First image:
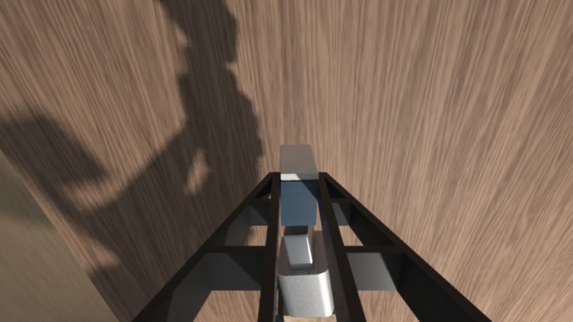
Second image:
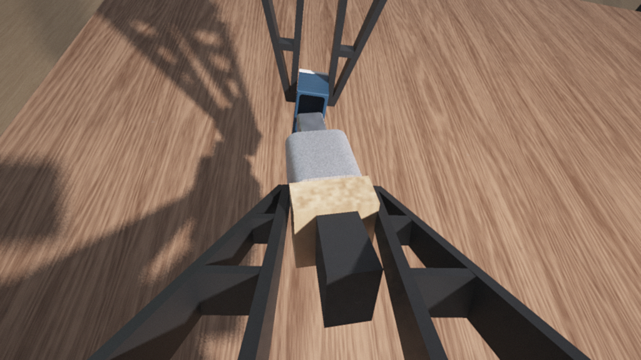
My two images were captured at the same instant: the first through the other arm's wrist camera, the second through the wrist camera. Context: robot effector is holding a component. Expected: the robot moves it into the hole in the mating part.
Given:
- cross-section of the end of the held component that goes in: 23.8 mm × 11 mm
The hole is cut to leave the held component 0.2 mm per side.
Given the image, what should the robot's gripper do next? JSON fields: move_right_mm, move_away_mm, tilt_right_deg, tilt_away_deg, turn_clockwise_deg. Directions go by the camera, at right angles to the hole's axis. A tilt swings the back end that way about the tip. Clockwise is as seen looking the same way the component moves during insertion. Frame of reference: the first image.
{"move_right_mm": -0.4, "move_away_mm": -3.1, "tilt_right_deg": -10, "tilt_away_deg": -1, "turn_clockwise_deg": 8}
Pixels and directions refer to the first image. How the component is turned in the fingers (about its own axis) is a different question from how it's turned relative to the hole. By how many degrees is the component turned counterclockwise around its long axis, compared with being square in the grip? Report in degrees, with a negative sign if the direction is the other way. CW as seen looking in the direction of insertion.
0
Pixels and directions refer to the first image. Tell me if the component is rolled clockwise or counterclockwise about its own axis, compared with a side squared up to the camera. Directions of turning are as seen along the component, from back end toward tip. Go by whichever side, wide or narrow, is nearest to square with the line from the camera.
counterclockwise
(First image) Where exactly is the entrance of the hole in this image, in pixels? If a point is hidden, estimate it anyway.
[296, 207]
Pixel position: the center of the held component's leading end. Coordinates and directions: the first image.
[297, 218]
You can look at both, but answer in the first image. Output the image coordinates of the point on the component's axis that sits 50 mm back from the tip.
[312, 296]
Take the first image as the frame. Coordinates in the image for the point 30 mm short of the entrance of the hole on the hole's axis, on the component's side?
[295, 260]
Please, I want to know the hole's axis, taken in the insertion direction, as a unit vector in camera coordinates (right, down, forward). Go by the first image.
[0.00, -0.91, -0.42]
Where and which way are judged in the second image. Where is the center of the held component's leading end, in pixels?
[309, 134]
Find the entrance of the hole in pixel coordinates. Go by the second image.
[308, 119]
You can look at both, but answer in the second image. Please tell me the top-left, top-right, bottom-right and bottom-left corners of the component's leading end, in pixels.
[296, 113], [321, 112], [320, 154], [297, 155]
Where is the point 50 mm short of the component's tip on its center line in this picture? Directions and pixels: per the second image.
[329, 216]
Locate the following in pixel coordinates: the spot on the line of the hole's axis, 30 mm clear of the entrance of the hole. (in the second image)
[307, 158]
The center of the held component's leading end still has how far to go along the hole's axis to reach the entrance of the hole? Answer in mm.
8.2 mm
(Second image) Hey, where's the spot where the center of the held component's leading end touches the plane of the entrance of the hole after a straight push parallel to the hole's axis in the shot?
[309, 125]
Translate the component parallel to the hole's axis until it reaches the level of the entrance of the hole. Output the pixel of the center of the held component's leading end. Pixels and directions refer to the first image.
[297, 203]
